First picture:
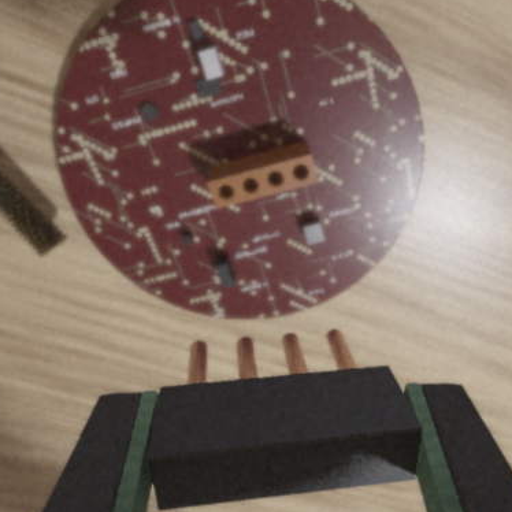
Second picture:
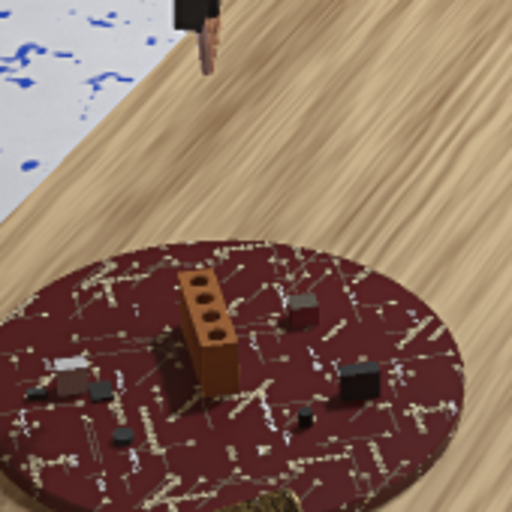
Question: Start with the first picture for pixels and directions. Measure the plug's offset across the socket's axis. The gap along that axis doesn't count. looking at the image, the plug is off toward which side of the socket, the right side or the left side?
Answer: the right side
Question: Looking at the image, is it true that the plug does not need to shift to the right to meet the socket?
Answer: Yes
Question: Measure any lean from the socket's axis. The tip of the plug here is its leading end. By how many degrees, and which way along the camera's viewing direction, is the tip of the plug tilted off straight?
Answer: 5° away from the camera
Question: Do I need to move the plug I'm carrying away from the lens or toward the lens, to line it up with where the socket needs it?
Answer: I need to move it toward the lens.
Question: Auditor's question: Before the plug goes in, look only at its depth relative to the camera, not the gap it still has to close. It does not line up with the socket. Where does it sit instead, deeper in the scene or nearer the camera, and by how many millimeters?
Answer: Deeper in the scene, 4 mm
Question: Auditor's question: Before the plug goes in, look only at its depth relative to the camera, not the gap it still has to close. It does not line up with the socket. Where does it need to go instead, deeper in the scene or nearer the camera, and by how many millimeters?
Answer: Nearer the camera, 4 mm
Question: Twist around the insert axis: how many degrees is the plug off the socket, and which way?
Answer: 14°, clockwise
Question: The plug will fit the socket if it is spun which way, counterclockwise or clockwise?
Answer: counterclockwise
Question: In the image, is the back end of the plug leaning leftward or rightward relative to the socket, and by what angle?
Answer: Rightward, 5°
